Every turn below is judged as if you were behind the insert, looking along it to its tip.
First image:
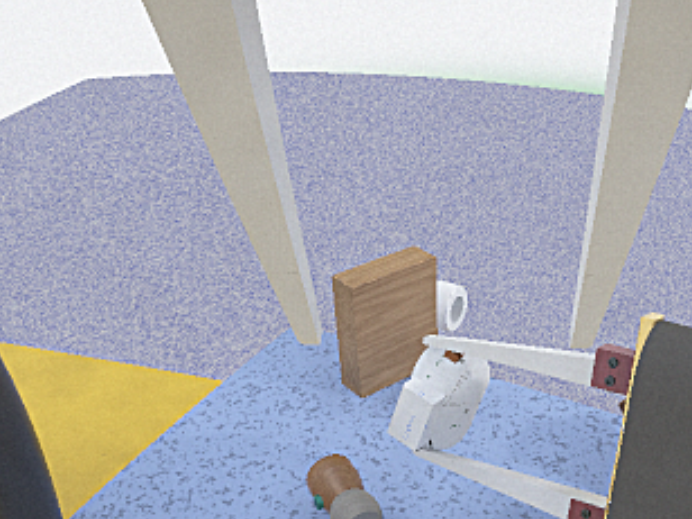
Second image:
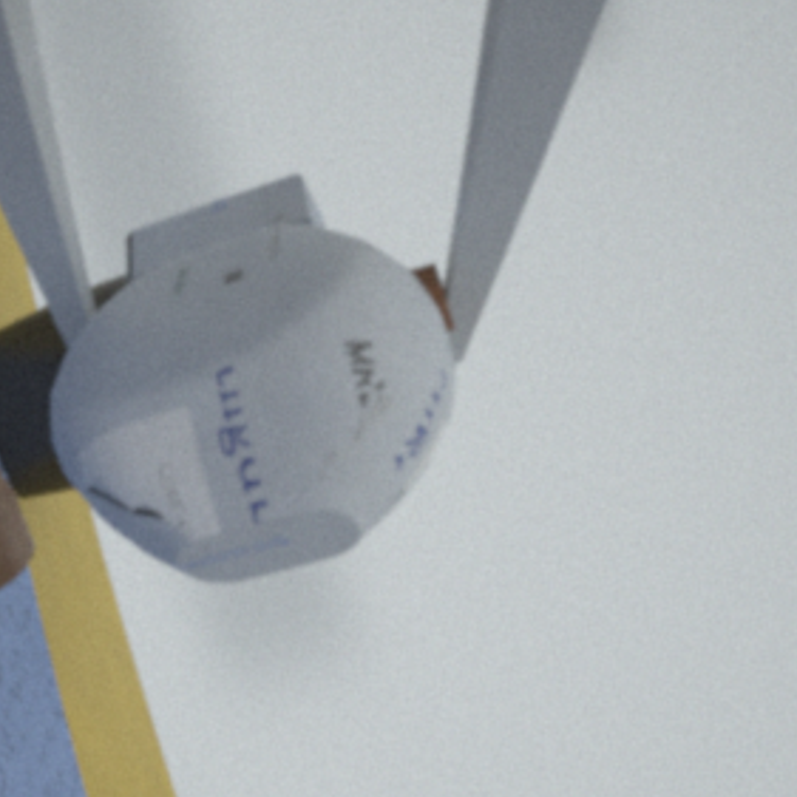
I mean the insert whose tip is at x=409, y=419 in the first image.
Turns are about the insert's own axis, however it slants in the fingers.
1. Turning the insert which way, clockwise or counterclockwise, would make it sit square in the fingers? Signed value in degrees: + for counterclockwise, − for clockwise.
-19

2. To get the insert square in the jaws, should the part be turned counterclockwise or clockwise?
Clockwise
